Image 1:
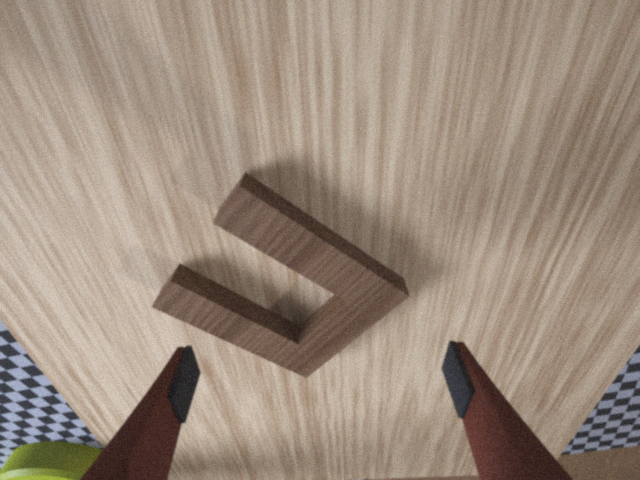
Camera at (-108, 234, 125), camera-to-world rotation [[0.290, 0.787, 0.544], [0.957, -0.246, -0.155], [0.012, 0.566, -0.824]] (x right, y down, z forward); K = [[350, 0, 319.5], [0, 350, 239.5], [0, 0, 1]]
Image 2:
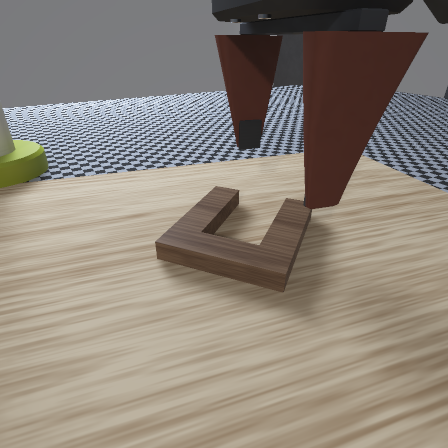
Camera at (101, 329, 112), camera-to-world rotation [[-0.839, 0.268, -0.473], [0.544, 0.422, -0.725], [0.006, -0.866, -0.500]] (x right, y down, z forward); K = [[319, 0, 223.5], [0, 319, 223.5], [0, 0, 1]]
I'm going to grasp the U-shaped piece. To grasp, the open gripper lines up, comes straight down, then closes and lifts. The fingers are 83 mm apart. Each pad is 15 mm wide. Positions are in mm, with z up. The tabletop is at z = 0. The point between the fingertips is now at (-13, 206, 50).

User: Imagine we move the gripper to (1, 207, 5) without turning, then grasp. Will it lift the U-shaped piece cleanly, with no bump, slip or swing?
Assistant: No.

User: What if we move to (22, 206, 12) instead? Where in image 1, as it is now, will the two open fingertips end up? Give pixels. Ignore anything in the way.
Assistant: (254, 335) and (427, 331)
